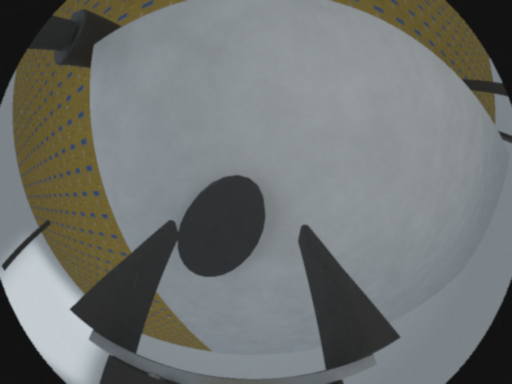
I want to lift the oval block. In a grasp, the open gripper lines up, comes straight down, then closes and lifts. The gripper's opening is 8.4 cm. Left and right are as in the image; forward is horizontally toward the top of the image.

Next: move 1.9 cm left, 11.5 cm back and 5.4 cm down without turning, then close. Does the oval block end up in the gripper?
No.

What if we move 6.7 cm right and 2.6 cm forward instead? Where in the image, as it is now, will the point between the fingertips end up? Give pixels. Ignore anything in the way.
(341, 196)

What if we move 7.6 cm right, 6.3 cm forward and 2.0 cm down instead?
(347, 135)
